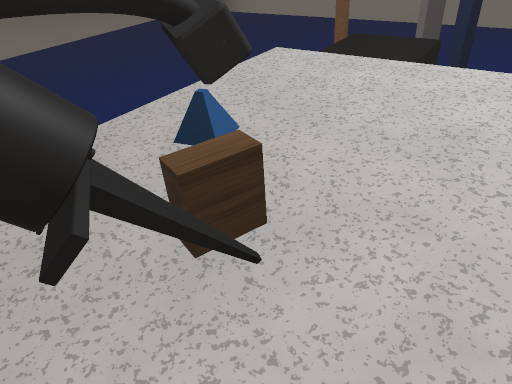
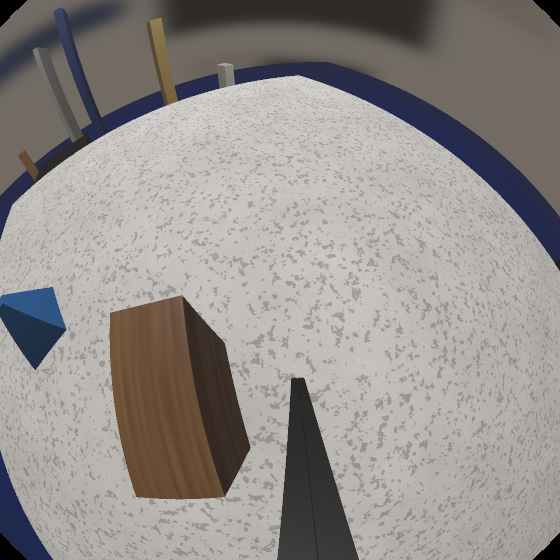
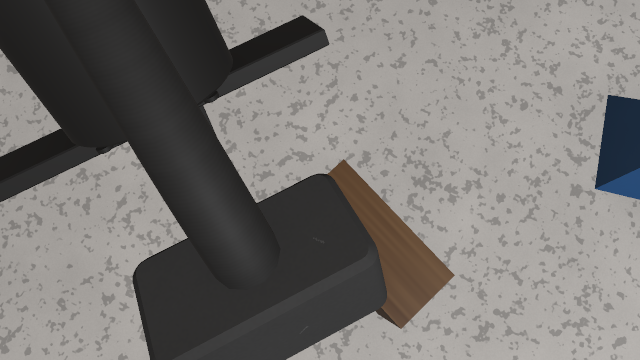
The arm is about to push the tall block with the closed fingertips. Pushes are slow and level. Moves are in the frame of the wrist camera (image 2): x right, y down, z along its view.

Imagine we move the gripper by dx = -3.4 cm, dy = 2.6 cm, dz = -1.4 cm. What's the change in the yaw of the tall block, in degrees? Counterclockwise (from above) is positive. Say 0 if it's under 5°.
-22

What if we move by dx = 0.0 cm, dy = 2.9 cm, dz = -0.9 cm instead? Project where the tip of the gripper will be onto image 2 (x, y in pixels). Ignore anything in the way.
[297, 435]

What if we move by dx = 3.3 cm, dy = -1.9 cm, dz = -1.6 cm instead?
[376, 350]
